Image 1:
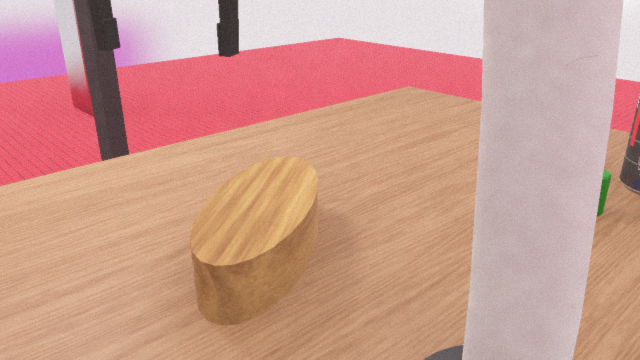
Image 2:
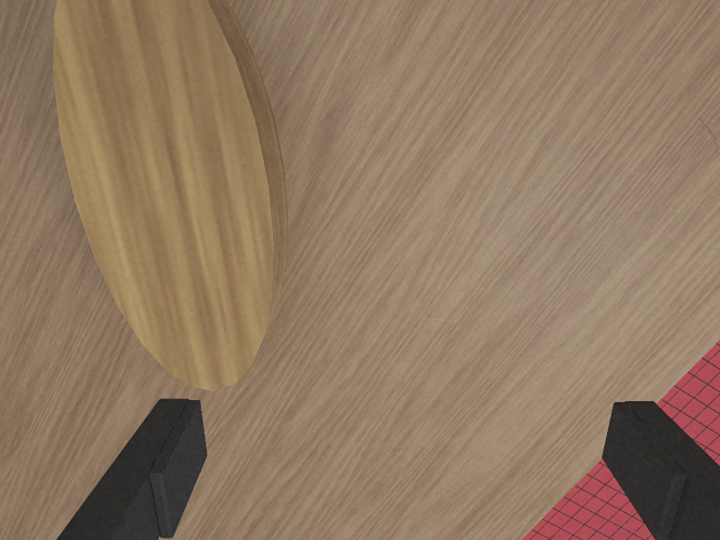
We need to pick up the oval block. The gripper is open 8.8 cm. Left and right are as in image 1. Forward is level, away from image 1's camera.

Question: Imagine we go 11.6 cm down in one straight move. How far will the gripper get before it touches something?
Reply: About 9.3 cm
